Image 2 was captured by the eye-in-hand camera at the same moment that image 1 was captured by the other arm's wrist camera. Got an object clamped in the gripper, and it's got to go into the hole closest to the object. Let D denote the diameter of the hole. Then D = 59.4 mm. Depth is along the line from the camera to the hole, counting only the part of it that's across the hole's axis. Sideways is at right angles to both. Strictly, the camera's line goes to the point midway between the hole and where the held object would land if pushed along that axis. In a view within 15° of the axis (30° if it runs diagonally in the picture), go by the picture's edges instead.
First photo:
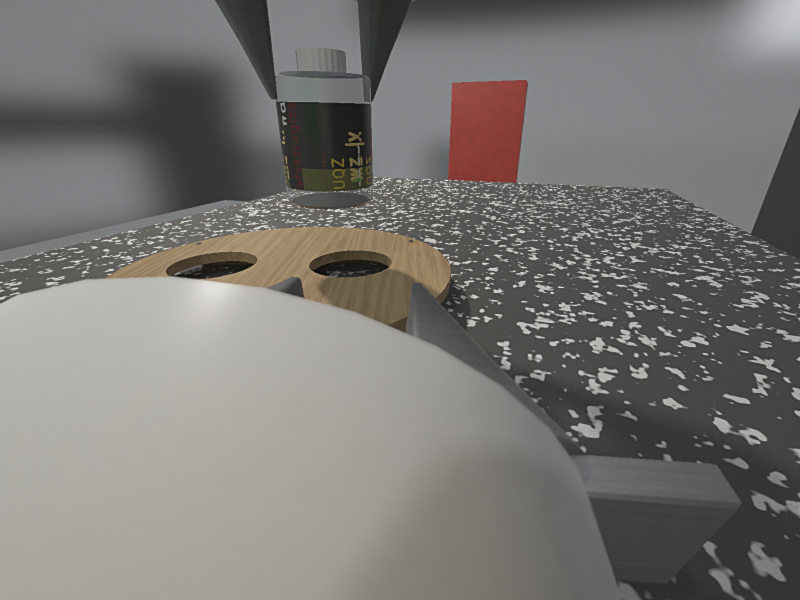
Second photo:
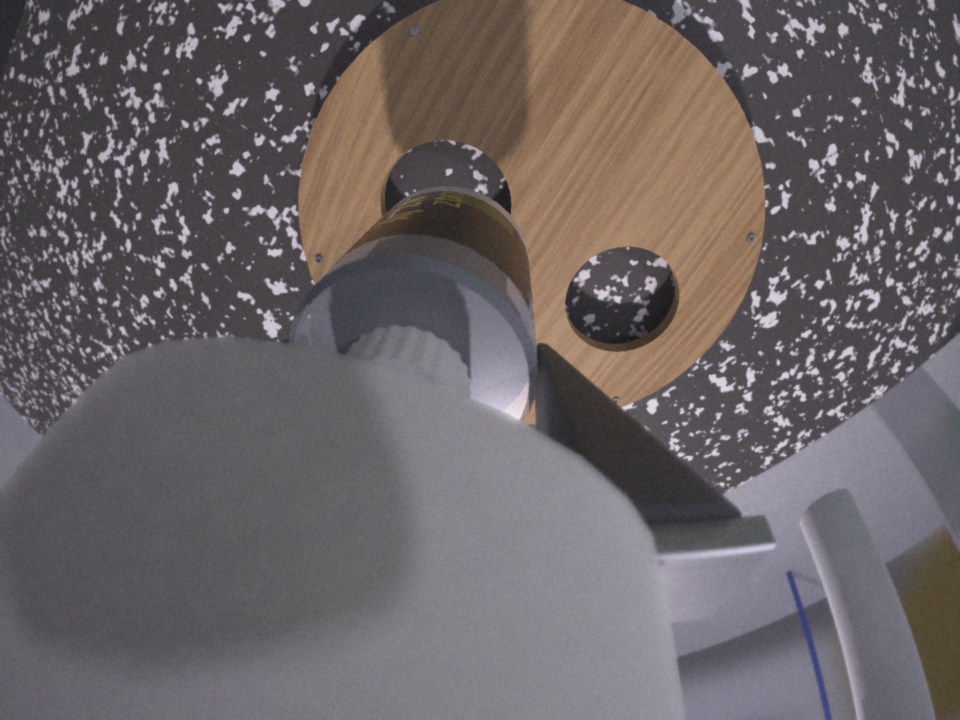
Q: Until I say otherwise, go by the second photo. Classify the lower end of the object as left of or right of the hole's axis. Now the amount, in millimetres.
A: Right, 10.7 mm
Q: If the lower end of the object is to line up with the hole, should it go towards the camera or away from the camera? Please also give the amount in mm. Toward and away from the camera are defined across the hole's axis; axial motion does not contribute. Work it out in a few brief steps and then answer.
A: The second photo: leading end at (449, 262), hole at (444, 205)
The first photo: leading end at (331, 200), hole at (351, 262)
Let g be the gap along the axis, d the offset away from the second photo's camera, and s the offset to the right in the second photo
s ≈ 10.7 mm
In the second photo it looks 17.7 mm out along the axis: 0.3 g + 0.95 d - 0.09 s = 17.7
In the first photo it looks 43.4 mm out along the axis: 0.95 g + 0.32 d + 0.02 s = 43.4
Solving: g = 43.5 mm, d = 5.9 mm
Final answer: Towards, 5.9 mm
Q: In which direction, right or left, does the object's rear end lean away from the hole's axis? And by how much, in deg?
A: Left, 1°
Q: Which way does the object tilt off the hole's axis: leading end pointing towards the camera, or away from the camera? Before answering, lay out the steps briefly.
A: Leading end at (449, 262)
50 mm back along its center line: (424, 329)
If it were straight, that would be at (425, 335)
The difference has a component of 5.8 px towards the camera
At about 3.16 px/mm, that's 5.8 / 3.16 = 1.8 mm
Its rear end leans asin(1.8 / 50) = 2° that way, so its leading end points away from the camera
Final answer: Away
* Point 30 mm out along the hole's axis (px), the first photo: (348, 221)
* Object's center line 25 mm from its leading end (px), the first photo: (328, 161)
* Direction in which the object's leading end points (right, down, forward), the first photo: [-0.02, 0.89, 0.45]
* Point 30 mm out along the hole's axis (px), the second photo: (433, 225)
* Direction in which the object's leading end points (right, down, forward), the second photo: [0.08, -0.55, 0.83]
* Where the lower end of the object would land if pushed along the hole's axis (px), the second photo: (461, 225)
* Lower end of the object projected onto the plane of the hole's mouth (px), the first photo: (336, 260)
